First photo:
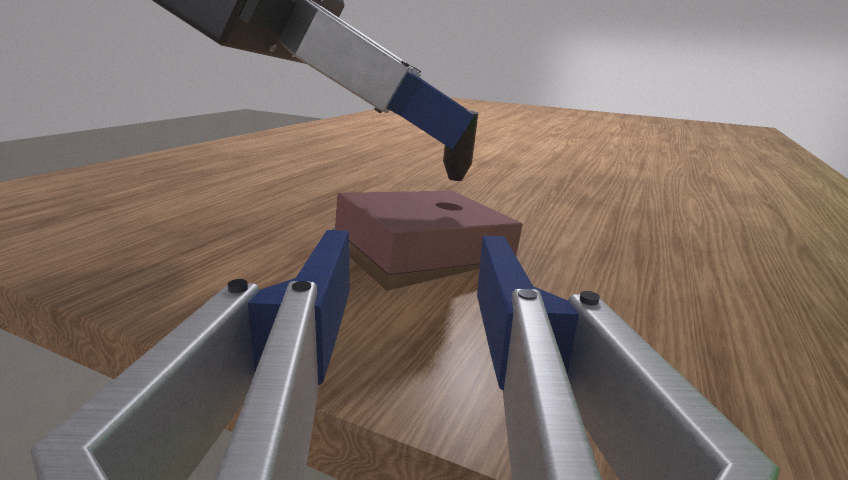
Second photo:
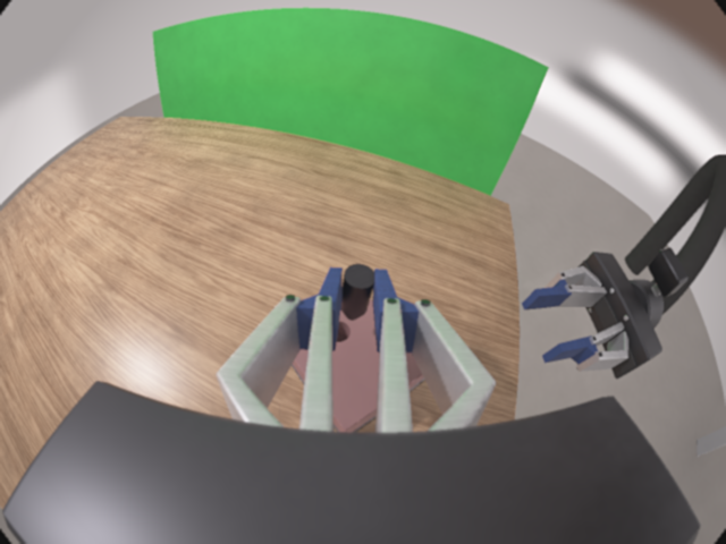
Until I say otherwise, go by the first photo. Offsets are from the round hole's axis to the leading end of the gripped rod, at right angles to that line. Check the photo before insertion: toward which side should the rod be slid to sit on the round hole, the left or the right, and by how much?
The left, 1.3 mm
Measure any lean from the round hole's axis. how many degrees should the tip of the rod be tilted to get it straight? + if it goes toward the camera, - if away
+3.0°
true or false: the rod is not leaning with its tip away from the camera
false
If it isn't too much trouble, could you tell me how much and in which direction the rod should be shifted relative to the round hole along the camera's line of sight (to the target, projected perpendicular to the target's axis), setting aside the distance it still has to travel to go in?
9.1 mm away from the camera
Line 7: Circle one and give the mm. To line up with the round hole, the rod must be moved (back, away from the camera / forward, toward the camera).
Back, away from the camera, 9.1 mm
